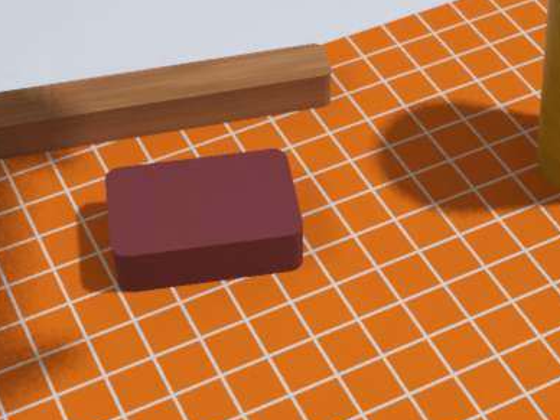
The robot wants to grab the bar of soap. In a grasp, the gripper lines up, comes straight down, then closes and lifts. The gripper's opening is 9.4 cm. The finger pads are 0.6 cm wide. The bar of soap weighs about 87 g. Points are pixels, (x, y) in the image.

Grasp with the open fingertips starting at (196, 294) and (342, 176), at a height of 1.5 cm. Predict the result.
It slips out as the fingers close.
